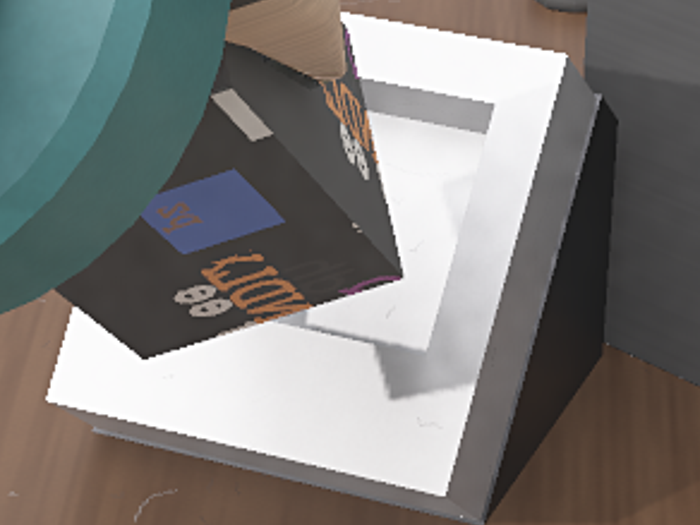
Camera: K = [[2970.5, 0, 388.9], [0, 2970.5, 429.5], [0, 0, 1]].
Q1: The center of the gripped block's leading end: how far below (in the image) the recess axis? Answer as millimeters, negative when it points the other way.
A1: 8.2
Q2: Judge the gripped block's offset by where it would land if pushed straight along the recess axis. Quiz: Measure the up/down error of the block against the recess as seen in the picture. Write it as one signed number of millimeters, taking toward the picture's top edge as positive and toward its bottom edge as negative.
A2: -8.2 mm
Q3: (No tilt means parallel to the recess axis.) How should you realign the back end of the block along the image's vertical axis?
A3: Tilt it down
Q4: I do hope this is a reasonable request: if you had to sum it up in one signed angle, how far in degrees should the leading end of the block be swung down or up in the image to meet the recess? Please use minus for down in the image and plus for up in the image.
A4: +4°
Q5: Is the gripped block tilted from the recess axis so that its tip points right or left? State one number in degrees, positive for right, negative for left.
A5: 1
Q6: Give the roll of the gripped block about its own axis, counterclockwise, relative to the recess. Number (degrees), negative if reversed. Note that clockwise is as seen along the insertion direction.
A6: 30
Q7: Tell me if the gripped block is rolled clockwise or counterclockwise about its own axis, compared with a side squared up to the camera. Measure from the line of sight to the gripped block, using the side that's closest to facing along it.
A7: clockwise
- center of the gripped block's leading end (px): (247, 194)
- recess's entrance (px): (337, 203)
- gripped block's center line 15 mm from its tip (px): (209, 156)
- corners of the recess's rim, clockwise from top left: (254, 56), (495, 103), (425, 356), (182, 301)
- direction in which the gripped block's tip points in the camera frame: [0.29, 0.27, 0.92]
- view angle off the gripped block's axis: 28°
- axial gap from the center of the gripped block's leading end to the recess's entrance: 34.0 mm
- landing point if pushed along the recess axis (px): (320, 258)
